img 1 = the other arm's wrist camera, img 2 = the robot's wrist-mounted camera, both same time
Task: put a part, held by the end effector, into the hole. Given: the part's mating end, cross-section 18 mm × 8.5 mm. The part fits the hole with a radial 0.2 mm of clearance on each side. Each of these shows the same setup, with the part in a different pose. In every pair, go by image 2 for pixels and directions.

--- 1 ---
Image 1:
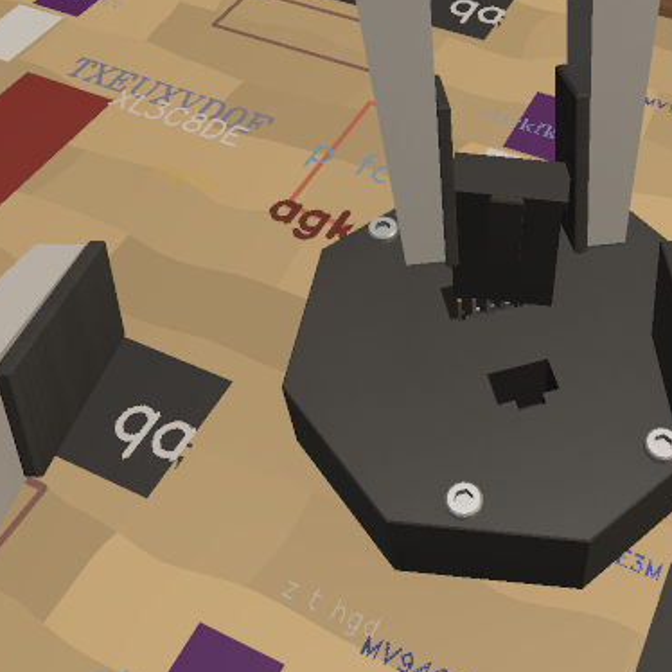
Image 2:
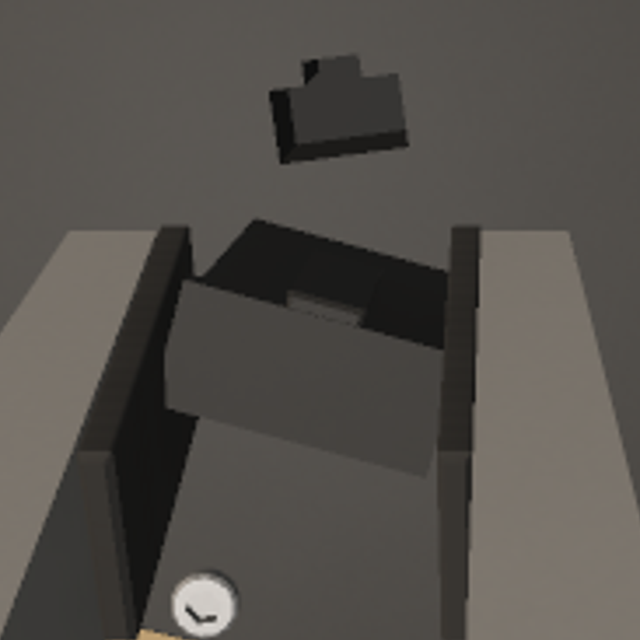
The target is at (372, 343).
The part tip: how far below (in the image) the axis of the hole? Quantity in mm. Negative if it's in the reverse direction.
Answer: -7.3

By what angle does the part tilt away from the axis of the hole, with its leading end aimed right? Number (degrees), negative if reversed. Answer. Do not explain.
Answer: 1

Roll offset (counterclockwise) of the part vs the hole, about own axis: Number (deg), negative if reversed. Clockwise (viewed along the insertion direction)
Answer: -23

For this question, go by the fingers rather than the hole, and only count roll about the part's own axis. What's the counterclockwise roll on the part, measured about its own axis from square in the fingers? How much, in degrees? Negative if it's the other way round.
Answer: -16

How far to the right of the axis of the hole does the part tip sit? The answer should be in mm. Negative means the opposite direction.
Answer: -1.5

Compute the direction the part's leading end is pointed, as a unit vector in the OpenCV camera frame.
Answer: [0.00, -0.14, 0.99]

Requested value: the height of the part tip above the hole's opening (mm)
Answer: 12.1

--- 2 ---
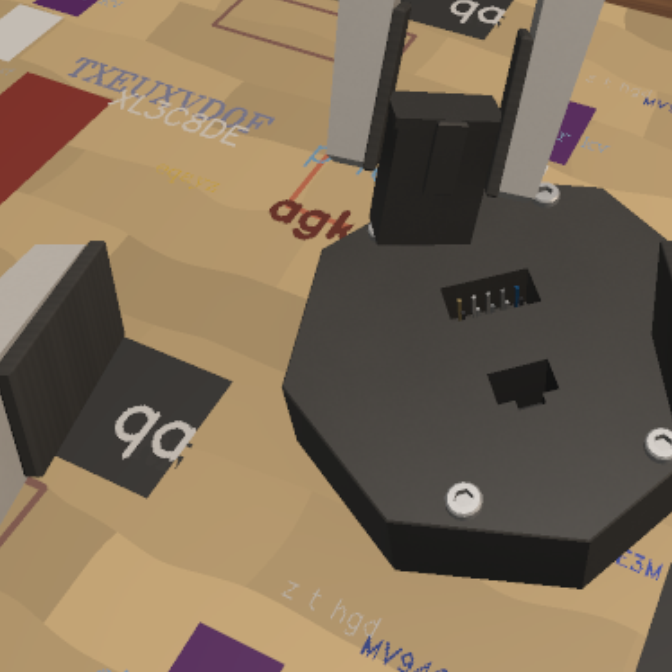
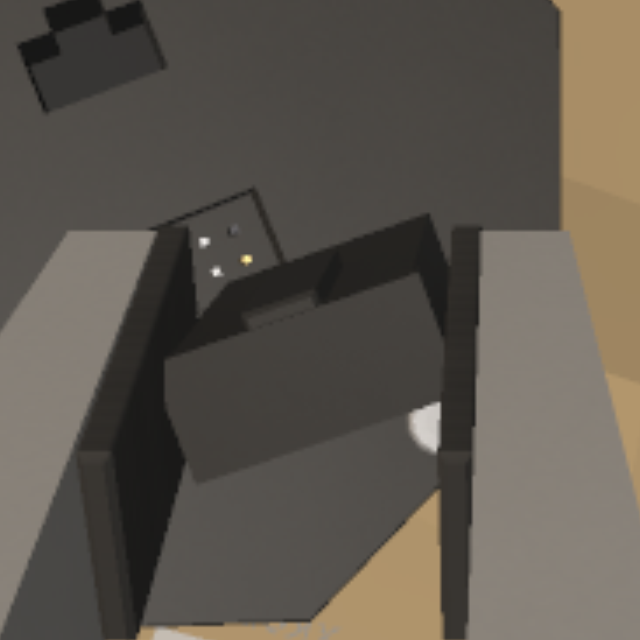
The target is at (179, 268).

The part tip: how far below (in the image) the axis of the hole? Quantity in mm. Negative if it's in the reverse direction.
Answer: 2.3

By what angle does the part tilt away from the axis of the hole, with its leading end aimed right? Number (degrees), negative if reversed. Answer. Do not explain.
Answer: 11

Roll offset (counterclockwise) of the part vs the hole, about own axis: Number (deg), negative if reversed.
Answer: -2

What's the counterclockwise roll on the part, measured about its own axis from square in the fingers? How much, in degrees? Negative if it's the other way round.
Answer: 19

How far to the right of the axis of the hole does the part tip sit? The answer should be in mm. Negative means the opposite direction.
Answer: 13.7

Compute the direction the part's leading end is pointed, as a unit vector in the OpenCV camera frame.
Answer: [0.00, -0.14, 0.99]

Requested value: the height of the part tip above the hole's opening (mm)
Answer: 14.6

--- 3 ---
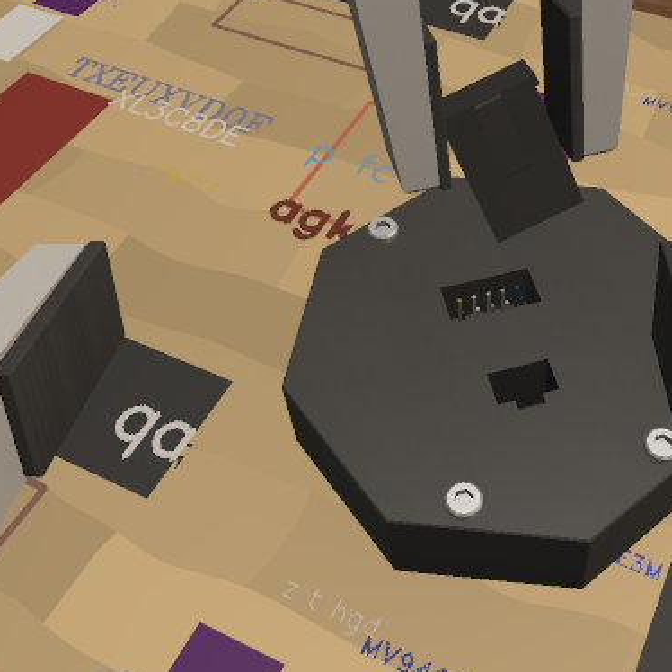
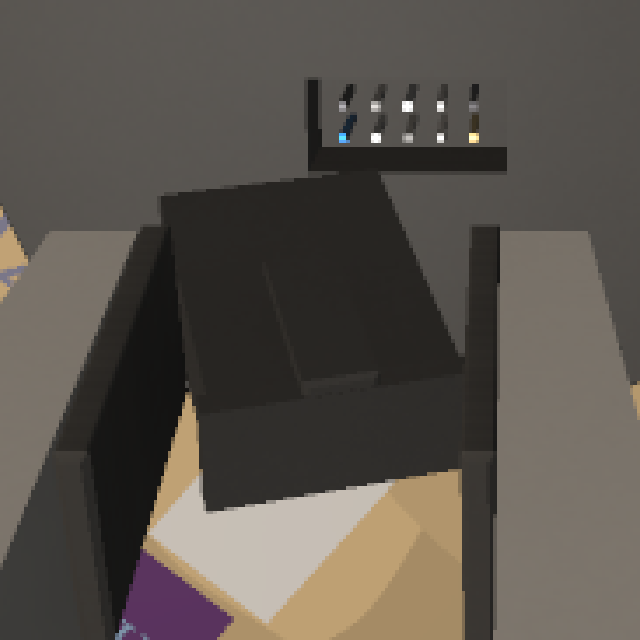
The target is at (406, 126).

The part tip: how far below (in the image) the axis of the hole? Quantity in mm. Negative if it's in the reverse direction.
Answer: 4.9

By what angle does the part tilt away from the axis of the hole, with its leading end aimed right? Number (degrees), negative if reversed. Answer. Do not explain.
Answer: -17

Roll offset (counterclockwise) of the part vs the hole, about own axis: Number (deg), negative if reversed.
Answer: 0

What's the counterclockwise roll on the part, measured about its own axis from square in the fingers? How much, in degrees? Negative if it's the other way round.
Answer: -3

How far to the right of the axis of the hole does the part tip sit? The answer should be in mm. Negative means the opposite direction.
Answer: -10.5

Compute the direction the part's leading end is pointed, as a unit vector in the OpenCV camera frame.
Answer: [-0.29, -0.53, 0.80]

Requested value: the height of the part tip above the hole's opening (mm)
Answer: 15.5
